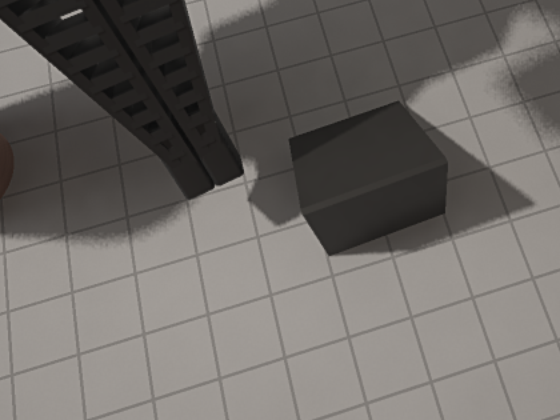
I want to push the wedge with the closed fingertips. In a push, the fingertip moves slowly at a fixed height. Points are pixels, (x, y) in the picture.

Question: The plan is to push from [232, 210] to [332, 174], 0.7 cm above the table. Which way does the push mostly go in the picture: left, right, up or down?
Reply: right

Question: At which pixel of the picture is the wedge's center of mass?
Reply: [367, 176]

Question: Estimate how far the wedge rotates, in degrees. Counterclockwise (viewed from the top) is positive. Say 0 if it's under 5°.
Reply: -13
